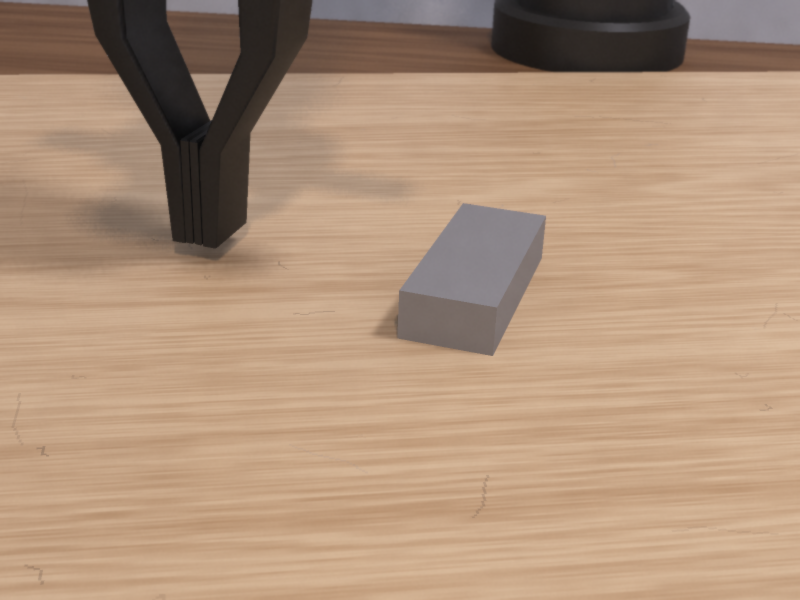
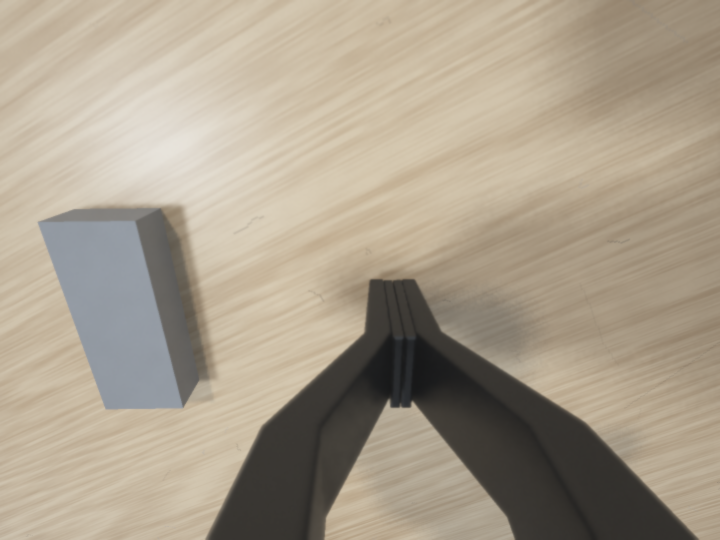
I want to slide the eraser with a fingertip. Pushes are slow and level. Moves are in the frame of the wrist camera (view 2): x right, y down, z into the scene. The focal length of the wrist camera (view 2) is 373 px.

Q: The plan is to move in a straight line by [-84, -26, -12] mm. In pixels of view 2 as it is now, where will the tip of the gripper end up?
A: [70, 213]

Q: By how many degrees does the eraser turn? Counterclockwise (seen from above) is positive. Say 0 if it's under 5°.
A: 40
